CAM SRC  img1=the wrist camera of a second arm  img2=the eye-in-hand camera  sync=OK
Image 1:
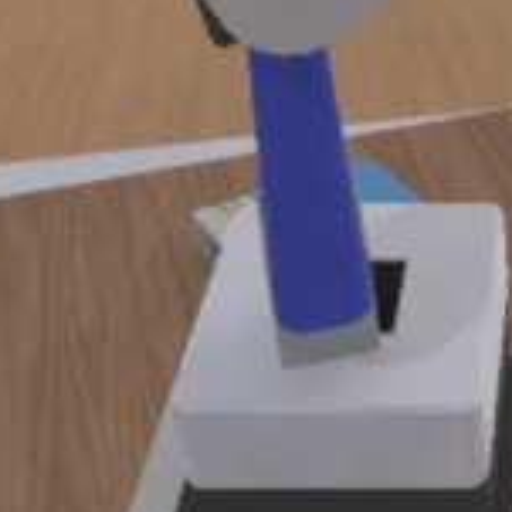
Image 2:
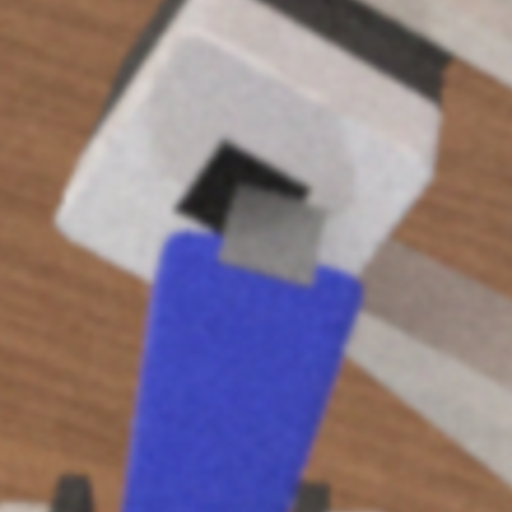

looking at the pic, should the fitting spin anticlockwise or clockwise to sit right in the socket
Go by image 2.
clockwise
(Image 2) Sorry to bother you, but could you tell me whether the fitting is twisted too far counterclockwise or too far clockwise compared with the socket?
Counterclockwise
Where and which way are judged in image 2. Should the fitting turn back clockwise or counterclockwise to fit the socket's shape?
clockwise
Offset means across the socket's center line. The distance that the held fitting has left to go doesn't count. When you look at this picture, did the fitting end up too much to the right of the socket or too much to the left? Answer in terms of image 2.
right
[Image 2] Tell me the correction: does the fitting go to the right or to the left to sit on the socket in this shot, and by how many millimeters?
To the left, 2.7 millimeters
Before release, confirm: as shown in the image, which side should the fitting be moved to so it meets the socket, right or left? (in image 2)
Left
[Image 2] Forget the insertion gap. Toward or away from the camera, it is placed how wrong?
Too far away from the camera
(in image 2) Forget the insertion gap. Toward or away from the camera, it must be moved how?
Toward the camera
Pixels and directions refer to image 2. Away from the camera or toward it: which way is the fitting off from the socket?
away
